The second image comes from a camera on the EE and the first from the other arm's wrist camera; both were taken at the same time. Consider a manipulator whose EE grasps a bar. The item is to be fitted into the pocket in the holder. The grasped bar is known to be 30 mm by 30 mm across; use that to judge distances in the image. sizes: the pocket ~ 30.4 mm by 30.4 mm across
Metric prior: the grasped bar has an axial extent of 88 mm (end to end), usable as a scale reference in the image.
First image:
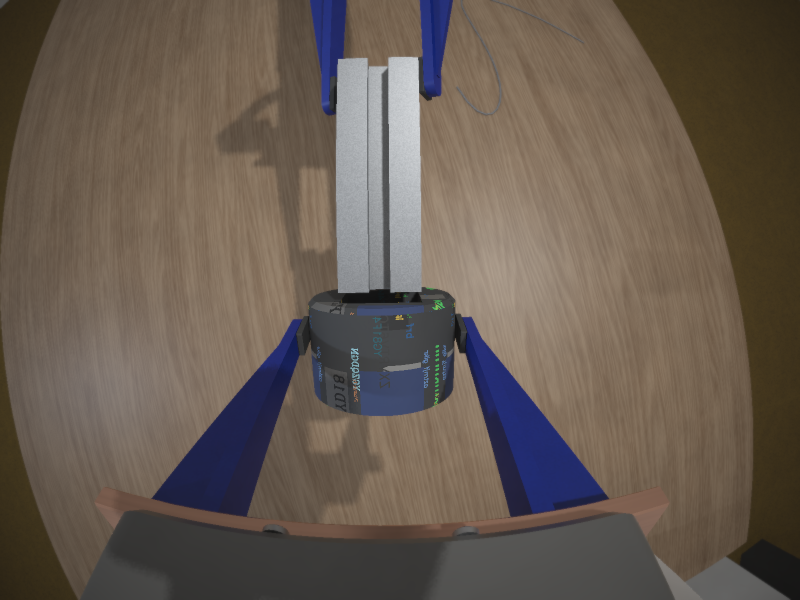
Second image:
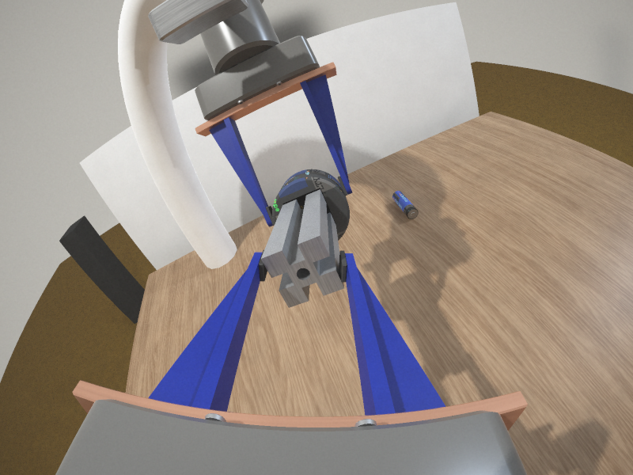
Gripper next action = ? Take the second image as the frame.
It's lined up and straight, so guide it straight in.

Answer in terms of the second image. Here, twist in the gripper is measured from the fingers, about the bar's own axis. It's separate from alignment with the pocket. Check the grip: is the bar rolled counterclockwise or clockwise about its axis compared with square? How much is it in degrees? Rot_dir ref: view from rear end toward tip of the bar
Counterclockwise, 24°

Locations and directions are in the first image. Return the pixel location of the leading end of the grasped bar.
(381, 286)

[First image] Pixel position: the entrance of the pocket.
(381, 295)

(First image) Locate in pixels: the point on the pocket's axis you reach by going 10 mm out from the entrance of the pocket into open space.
(380, 270)

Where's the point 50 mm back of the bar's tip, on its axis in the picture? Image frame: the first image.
(379, 161)

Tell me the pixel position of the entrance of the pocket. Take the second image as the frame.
(309, 213)

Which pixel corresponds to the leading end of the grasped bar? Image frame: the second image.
(309, 215)

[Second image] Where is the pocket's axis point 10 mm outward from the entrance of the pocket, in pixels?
(309, 217)

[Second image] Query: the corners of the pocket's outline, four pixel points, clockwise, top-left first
(282, 203), (320, 187), (335, 223), (299, 238)

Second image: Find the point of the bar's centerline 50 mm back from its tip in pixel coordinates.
(306, 242)

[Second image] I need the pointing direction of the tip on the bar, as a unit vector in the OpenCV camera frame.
[0.01, -0.36, 0.93]

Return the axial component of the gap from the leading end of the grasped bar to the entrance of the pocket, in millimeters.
4 mm

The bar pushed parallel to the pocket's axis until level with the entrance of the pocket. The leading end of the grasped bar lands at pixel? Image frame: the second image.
(309, 213)

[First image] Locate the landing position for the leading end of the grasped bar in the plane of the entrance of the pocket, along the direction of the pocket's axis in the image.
(381, 295)

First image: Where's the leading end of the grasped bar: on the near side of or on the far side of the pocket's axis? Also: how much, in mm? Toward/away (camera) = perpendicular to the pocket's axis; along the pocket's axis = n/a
0 mm
